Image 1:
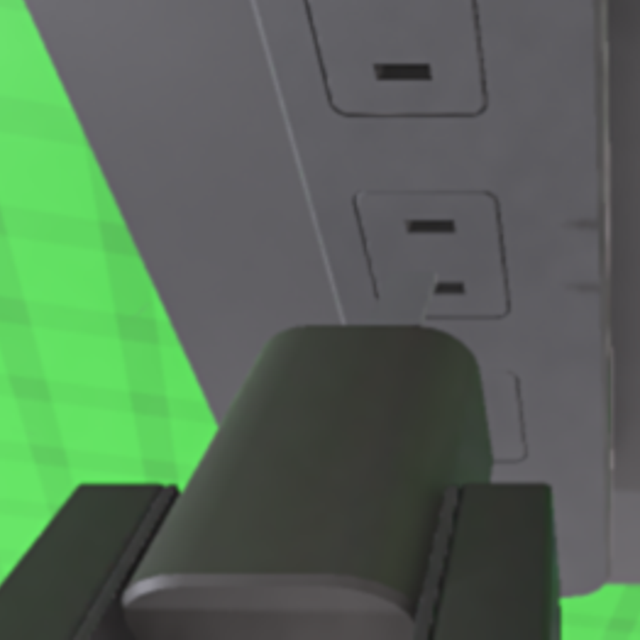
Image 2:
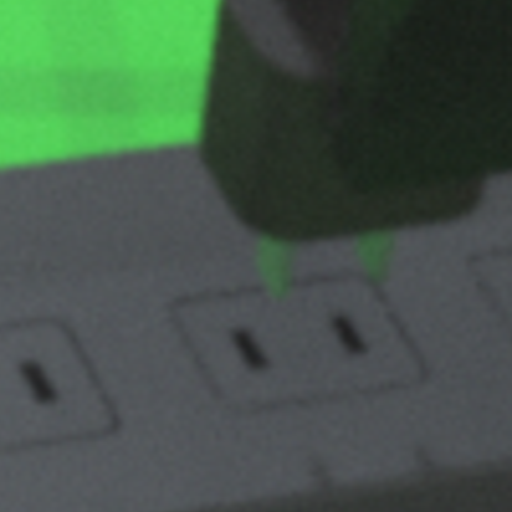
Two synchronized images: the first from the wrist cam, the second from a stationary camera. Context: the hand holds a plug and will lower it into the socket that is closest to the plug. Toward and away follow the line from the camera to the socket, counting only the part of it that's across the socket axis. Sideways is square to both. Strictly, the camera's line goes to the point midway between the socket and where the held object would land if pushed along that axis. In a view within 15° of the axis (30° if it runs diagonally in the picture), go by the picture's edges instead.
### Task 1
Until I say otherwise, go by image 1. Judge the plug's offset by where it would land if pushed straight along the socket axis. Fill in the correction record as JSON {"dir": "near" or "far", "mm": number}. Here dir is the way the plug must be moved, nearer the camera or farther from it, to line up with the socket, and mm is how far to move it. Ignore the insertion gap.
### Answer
{"dir": "far", "mm": 1.4}
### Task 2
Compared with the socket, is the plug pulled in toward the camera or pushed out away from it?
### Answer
Pulled in
